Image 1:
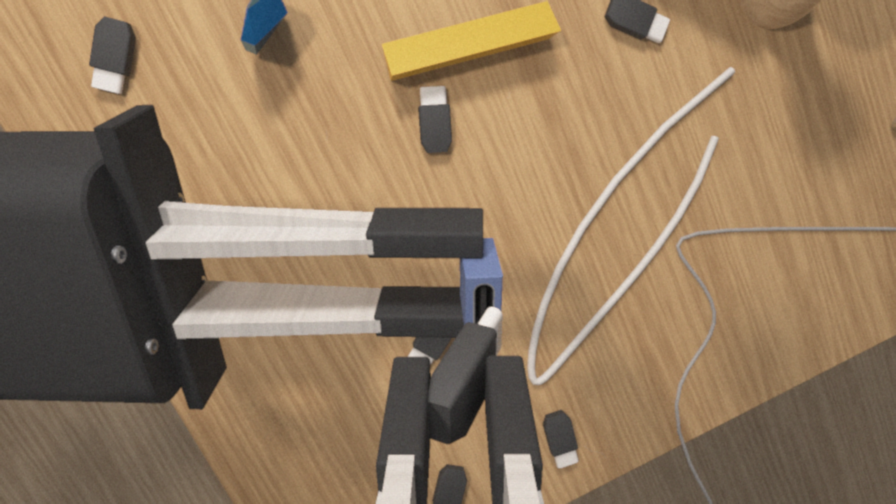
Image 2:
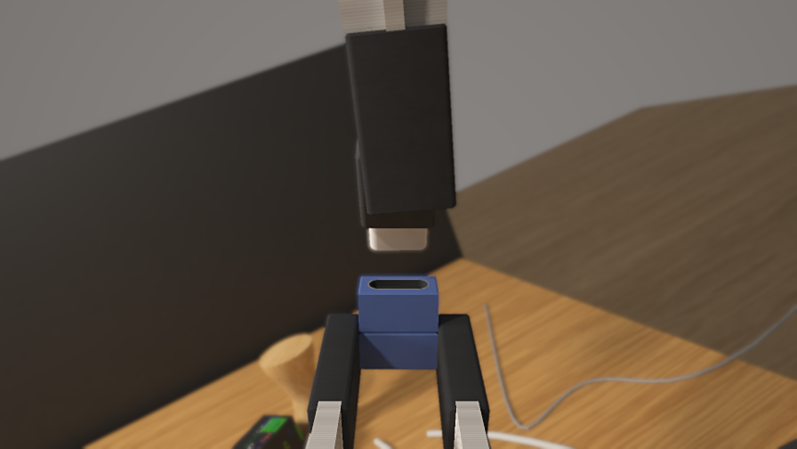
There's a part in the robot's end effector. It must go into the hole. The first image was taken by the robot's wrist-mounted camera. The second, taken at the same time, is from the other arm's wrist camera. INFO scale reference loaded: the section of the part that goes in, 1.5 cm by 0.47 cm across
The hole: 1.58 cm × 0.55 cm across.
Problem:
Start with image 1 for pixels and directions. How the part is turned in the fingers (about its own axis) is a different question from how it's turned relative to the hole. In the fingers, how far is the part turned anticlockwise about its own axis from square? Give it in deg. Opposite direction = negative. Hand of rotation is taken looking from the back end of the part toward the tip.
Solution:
0
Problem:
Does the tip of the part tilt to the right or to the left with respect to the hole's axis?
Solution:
right
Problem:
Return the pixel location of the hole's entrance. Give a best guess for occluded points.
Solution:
(483, 306)
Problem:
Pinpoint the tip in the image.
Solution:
(494, 329)
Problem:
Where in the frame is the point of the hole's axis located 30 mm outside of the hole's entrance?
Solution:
(497, 376)
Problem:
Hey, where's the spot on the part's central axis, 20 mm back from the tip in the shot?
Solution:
(467, 374)
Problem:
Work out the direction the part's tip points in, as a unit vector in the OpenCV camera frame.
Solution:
[0.40, -0.46, 0.79]
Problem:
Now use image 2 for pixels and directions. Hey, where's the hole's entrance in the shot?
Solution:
(398, 284)
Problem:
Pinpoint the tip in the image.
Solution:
(398, 244)
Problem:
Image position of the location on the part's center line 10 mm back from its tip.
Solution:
(398, 217)
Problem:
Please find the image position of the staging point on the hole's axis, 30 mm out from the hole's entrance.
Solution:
(398, 175)
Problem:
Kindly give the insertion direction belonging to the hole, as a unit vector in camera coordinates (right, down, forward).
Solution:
[0.00, 0.95, 0.33]
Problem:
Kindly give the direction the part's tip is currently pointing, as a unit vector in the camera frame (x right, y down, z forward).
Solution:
[0.01, 0.70, 0.71]
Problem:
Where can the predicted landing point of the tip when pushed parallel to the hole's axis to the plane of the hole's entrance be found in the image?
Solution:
(398, 281)
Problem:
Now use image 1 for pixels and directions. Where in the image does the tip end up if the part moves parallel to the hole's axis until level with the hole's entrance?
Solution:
(489, 306)
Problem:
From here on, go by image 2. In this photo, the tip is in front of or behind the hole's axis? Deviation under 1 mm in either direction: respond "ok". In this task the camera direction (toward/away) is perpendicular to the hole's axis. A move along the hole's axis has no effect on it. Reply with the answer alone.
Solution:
behind
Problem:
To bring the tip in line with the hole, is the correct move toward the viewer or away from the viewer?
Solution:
toward
